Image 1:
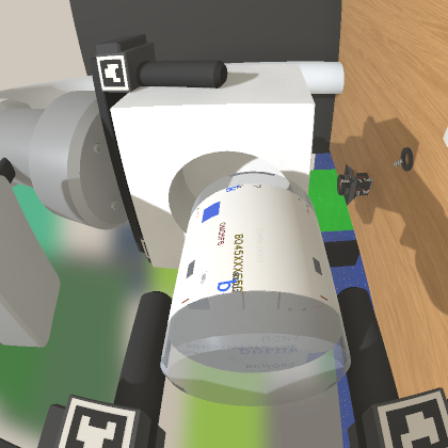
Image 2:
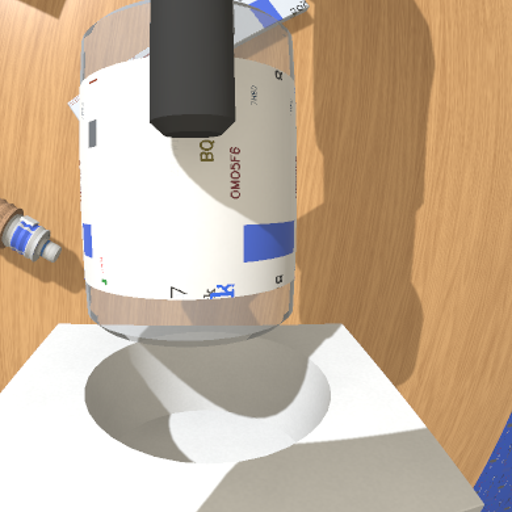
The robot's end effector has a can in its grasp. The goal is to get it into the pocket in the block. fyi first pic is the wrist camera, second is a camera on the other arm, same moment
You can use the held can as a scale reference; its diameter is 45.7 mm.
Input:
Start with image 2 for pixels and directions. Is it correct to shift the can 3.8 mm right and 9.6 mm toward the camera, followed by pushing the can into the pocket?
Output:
No. Tilt the can's tail end 3° toward the camera, pivoting on its leading end. Then make that move, and guide it straight in.
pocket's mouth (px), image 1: (231, 207)
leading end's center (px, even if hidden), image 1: (253, 221)
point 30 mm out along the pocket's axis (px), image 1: (222, 262)
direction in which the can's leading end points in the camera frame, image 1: [0.01, -0.49, 0.87]
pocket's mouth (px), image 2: (207, 380)
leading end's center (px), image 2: (190, 311)
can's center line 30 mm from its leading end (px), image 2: (188, 176)
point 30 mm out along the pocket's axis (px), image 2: (208, 242)
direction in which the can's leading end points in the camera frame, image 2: [0.01, 0.98, 0.21]
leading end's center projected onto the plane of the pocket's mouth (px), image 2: (191, 359)
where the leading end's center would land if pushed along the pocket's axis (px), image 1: (254, 200)
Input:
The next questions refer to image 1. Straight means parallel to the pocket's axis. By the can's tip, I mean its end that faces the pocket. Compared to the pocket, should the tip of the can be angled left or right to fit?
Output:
Right.
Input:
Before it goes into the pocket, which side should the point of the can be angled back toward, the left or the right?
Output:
It should be angled back toward the right.
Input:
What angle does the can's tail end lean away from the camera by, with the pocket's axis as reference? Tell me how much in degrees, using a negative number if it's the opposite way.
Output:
-1
